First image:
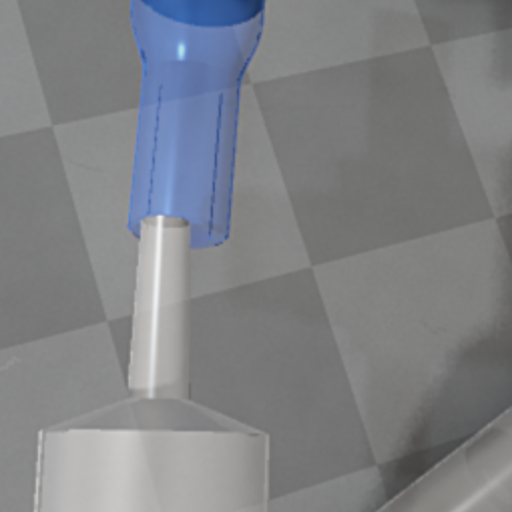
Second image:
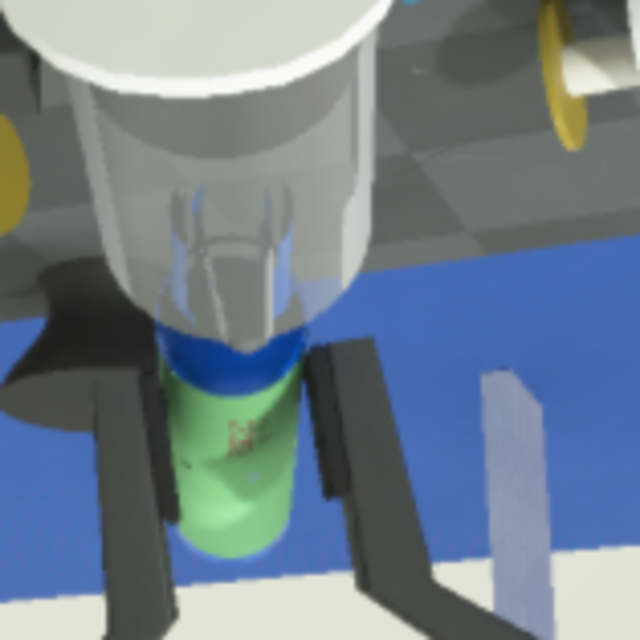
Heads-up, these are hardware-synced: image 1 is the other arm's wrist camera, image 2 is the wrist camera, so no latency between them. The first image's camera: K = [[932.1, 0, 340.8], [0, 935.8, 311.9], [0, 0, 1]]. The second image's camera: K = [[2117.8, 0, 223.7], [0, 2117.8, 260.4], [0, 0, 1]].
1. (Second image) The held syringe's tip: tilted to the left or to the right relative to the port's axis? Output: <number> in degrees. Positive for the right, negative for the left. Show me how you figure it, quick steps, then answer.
Tip at (245, 327)
30 mm back along its center line: (229, 148)
If it were straight, that would be at (248, 174)
The difference has a component of 19.9 px to the left
At about 14.25 px/mm, that's 19.9 / 14.25 = 1.4 mm
Its back end leans asin(1.4 / 30) = 3° that way, so its tip points to the right
So: 3

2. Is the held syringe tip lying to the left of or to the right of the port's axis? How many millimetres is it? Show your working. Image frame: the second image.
Tip at (245, 327), port at (231, 206)
Gap along the axis ≈ 2.6 mm
Pushed straight in, it lands at (245, 338)
Its miss has a component of 15.4 px to the right
Scale that way ≈ 11.73 px/mm
Offset = 15.4 / 11.73 = 1.3 mm
So: Right, 1.3 mm

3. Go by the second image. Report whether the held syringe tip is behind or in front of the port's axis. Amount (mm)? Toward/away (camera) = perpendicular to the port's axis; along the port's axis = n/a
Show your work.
The second image: tip at (245, 327), port at (231, 206)
The first image: tip at (166, 222), port at (178, 234)
Let g be the gap along the axis, d the offset away from the second image's camera, and s the offset to the right in the second image
s ≈ 1.3 mm
In the second image it looks -10.0 mm out along the axis: 0.41 g + 0.91 d - 0.01 s = -10.0
In the first image it looks -1.1 mm out along the axis: 0.96 g + 0.29 d = -1.1
Solving: g = 2.5 mm, d = -12.1 mm
So: In front, 12.1 mm

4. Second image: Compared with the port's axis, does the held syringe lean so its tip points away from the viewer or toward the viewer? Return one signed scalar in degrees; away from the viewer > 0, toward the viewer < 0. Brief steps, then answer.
Tip at (245, 327)
30 mm back along its center line: (229, 148)
If it were straight, that would be at (248, 174)
The difference has a component of 25.6 px away from the viewer
At about 12.88 px/mm, that's 25.6 / 12.88 = 2.0 mm
Its back end leans asin(2.0 / 30) = 4° that way, so its tip points toward the viewer
So: -4

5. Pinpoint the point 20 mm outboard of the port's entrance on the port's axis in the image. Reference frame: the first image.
(161, 423)

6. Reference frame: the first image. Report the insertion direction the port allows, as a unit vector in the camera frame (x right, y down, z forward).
[0.05, -0.97, 0.23]

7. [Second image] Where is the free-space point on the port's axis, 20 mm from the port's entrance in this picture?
(231, 101)

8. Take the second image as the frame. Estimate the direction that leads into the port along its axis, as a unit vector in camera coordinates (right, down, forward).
[0.00, 0.39, 0.92]

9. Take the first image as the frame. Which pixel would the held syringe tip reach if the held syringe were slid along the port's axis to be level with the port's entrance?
(168, 195)
